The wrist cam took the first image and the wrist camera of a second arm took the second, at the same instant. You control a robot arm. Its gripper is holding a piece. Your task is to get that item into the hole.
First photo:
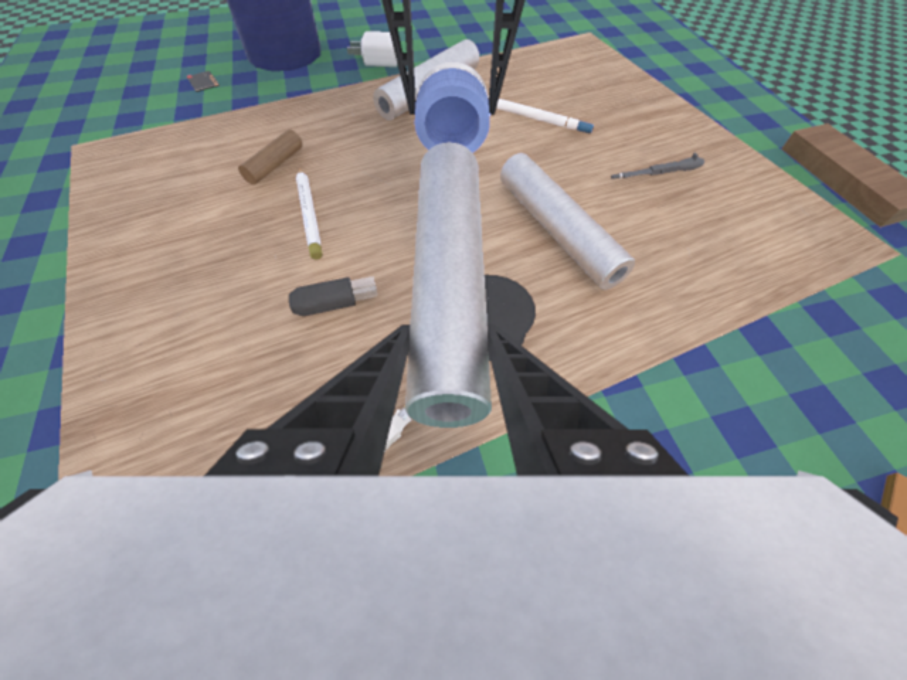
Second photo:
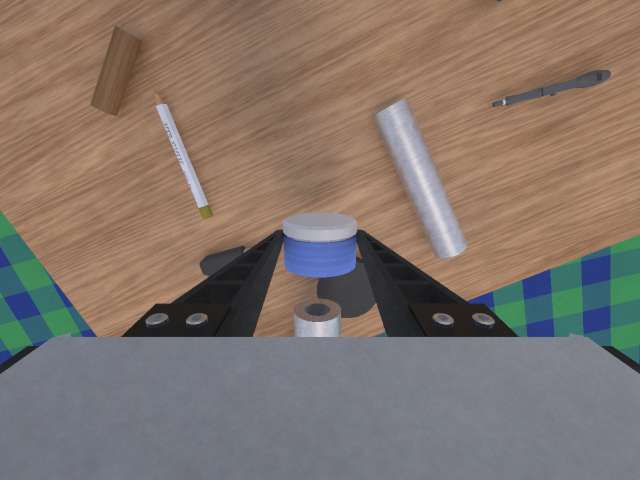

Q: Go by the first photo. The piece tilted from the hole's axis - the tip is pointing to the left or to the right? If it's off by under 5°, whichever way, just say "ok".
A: ok

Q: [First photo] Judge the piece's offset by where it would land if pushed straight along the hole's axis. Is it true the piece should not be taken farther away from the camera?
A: Yes

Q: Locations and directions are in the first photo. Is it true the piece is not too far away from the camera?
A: No
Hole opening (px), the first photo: (452, 124)
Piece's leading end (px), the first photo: (449, 169)
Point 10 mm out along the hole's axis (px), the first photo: (452, 136)
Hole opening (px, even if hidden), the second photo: (319, 263)
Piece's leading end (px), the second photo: (317, 309)
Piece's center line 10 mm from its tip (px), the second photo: (317, 324)
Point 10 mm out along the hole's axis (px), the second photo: (319, 281)
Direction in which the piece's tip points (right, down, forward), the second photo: [0.00, -0.96, -0.27]
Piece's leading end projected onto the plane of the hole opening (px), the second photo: (317, 260)
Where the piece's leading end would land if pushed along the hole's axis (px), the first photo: (449, 133)

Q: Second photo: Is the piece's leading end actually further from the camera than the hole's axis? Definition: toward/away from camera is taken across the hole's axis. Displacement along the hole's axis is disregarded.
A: Yes

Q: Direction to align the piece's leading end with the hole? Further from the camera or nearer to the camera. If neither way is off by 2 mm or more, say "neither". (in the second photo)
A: Nearer
